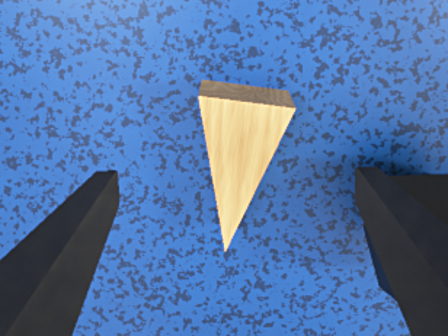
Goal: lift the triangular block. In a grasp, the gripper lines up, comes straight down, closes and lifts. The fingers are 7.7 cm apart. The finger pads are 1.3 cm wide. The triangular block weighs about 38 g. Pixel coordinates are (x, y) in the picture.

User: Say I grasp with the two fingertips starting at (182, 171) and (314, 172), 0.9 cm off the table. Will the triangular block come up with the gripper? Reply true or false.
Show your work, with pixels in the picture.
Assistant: Way in: clear.
The fingers overlap it by 1.9 cm from their tips.
Width at the pads: 2.5 cm
Once gripped, the pads press on it about 15° from head-on.
Weight: about 38 g
Center of mass: (238, 142), 2.1 cm horizontally from the middle of where it's gripped
The pads can hold that.
Answer: true
